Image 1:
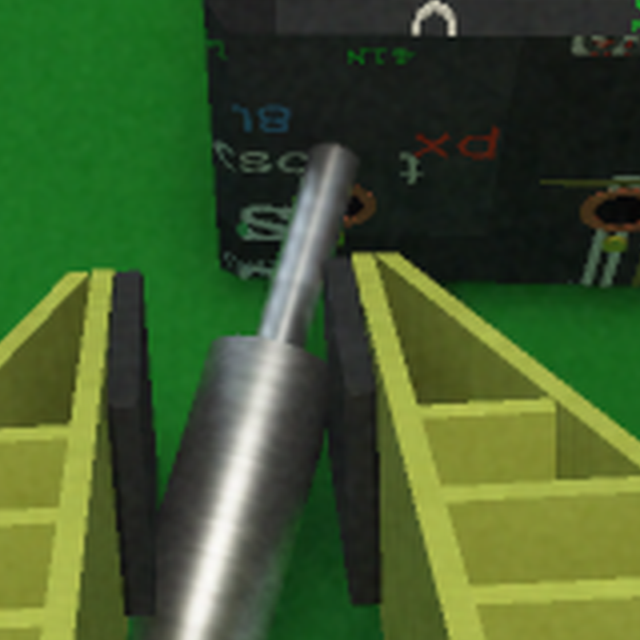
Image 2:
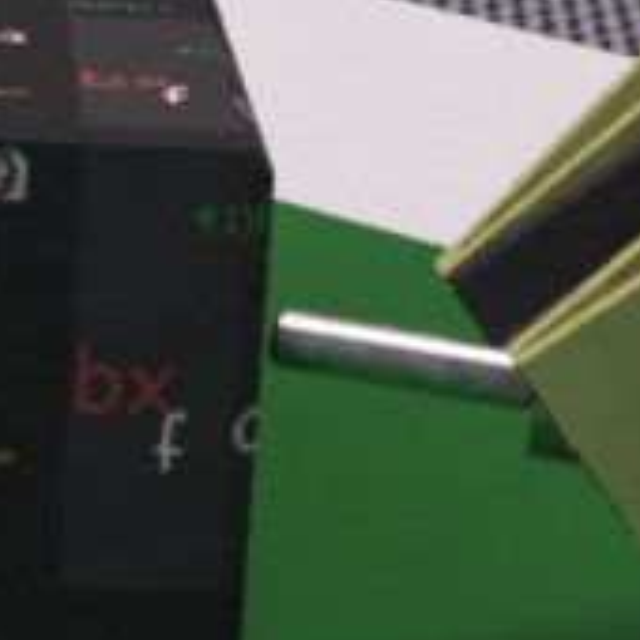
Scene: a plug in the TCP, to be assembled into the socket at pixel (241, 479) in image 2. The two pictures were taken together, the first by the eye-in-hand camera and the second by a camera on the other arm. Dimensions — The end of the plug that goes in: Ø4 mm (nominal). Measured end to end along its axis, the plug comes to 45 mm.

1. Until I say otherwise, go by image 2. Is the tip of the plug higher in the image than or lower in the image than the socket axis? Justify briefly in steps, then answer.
Tip at (272, 336), socket at (241, 479)
Gap along the axis ≈ 1.4 mm
Pushed straight in, it lands at (252, 335)
Its miss has a component of 144.7 px up in the image
Scale that way ≈ 14.68 px/mm
Offset = 144.7 / 14.68 = 9.9 mm
So: Higher
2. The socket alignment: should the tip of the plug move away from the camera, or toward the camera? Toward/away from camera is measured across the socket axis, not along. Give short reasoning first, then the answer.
Image 2: tip at (272, 336), socket at (241, 479)
Image 1: tip at (336, 151), socket at (333, 205)
Let g be the gap along the axis, d the offset away from image 2's camera, and s the offset downward in image 2
s ≈ -9.9 mm
In image 2 it looks 1.7 mm out along the axis: 1.0 g - 0.09 d = 1.7
In image 1 it looks 0.1 mm across the axis (right is positive): 0.95 d - 0.32 s = 0.1
Solving: g = 1.4 mm, d = -3.2 mm
So: Away
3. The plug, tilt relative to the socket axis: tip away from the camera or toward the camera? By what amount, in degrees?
Away, 12°
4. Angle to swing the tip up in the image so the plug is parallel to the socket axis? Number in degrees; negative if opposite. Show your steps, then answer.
Tip at (272, 336)
10 mm back along its center line: (419, 362)
If it were straight, that would be at (420, 342)
The difference has a component of 20.1 px down in the image
At about 14.85 px/mm, that's 20.1 / 14.85 = 1.4 mm
Its tail end leans asin(1.4 / 10) = 8° that way, so its tip points up in the image
So: -8
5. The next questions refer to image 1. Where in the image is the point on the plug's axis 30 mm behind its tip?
(229, 518)
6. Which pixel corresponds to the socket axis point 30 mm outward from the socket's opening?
(326, 556)
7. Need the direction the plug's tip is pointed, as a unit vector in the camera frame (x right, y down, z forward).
[0.29, -0.90, 0.34]
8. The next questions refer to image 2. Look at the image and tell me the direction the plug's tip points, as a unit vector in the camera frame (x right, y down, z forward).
[-0.96, -0.17, 0.21]
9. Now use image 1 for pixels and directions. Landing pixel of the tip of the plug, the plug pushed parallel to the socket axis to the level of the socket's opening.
(336, 136)
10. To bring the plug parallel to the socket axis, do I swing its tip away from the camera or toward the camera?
Away
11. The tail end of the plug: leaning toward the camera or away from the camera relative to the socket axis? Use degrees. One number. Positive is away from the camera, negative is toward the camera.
+4
